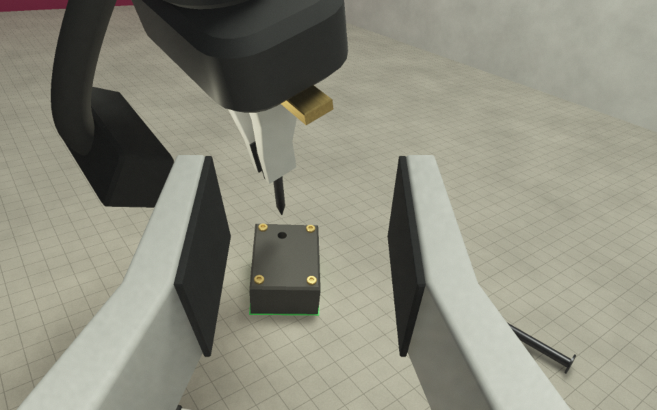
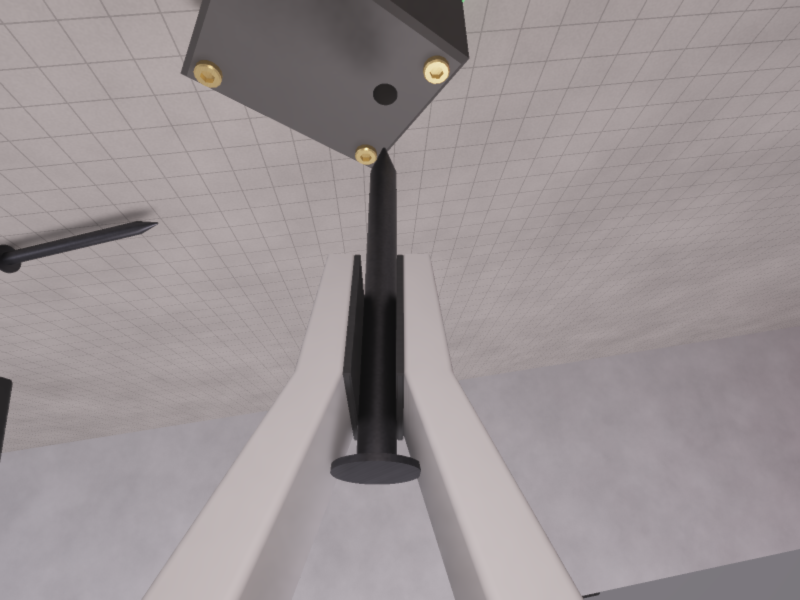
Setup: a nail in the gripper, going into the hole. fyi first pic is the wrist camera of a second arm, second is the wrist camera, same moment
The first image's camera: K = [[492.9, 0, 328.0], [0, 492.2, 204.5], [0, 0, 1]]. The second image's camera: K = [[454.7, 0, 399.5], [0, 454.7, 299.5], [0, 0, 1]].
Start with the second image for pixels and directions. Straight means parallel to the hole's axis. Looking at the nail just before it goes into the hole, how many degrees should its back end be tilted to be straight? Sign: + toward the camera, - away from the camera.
-6°
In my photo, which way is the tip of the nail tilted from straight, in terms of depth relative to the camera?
Away from the camera
